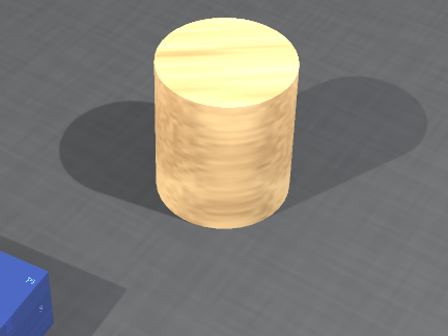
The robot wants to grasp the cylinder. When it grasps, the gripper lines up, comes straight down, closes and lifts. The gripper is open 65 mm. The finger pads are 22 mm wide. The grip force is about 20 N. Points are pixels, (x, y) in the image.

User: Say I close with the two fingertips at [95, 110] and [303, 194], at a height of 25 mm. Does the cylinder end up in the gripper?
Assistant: Yes
